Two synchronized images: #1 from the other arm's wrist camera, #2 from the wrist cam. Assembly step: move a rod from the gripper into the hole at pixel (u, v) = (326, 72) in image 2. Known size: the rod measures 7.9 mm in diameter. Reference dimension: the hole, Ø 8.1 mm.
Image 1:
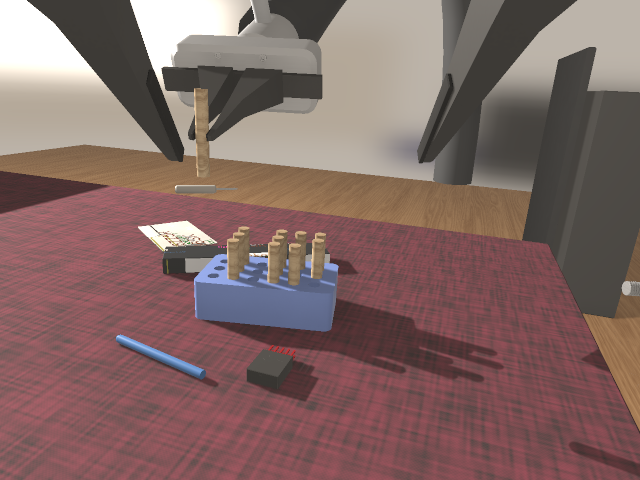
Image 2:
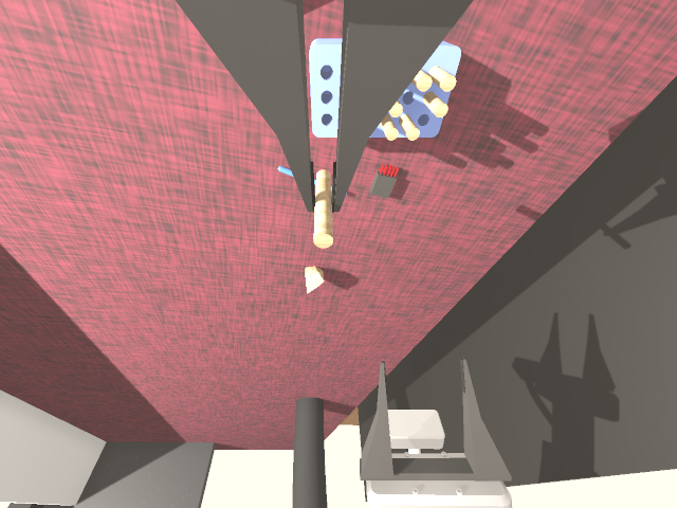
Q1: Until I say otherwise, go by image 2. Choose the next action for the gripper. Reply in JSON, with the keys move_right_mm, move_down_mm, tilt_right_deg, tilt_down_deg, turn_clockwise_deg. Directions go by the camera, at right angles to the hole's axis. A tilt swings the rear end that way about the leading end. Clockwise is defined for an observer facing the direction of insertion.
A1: {"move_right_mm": 3.1, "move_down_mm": -34.0, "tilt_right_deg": 0, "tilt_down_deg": 0, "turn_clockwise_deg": 0}
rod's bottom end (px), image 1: (203, 176)
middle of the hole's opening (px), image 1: (225, 261)
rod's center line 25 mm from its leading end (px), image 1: (202, 135)
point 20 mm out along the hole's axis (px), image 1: (225, 235)
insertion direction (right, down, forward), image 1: [-0.05, 0.95, 0.32]
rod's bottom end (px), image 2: (323, 176)
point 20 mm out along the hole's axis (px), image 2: (327, 80)
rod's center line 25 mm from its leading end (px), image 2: (323, 202)
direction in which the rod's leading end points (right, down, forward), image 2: [-0.03, -0.71, 0.70]
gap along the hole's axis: 69.6 mm
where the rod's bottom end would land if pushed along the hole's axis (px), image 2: (323, 129)
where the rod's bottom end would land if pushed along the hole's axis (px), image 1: (206, 278)
